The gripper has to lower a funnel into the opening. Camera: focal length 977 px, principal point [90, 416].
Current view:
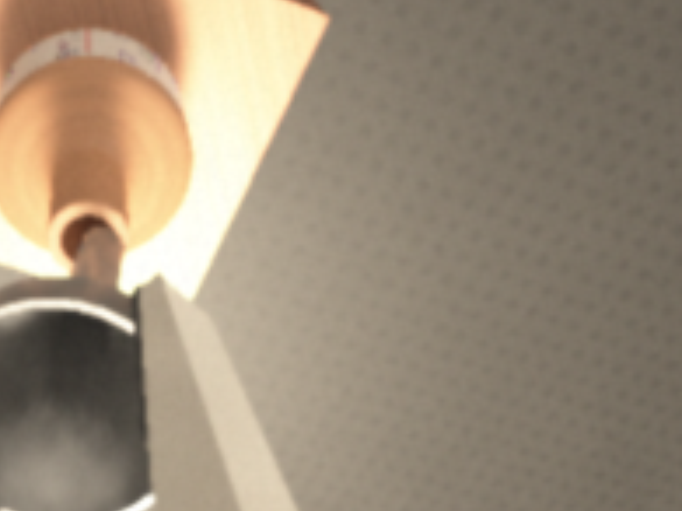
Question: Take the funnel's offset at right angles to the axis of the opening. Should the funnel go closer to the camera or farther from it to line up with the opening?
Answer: Farther
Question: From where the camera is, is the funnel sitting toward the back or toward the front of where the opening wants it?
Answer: front
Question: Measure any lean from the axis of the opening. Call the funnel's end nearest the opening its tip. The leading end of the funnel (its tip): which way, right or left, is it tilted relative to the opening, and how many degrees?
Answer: Right, 6°
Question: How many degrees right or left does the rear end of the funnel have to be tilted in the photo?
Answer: 6° right.
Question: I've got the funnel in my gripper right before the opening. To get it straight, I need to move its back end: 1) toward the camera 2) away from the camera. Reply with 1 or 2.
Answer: 2
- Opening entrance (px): [88, 241]
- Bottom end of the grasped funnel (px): [103, 248]
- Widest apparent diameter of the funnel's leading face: 43 px
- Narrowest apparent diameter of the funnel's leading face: 41 px
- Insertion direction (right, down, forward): [0.00, -0.59, 0.81]
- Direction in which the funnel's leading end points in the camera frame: [0.10, -0.48, 0.87]
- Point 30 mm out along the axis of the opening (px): [88, 308]
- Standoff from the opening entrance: 9 mm
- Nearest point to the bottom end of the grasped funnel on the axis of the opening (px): [88, 260]
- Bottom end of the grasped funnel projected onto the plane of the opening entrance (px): [103, 229]
